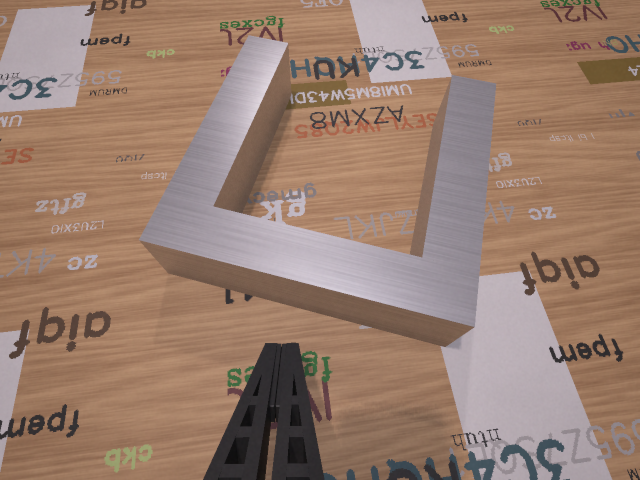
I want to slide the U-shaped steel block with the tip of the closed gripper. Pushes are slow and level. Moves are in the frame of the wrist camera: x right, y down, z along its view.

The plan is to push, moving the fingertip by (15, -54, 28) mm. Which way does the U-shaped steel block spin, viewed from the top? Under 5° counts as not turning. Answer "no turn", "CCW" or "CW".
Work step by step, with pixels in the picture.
The push goes from (282, 350) to (326, 194).
In the picture, it goes mostly up.
The center of mass is at (330, 197).
The push's line passes through the center of mass.
Pushing up, through the center of mass, slides it with almost no turn.
Answer: no turn
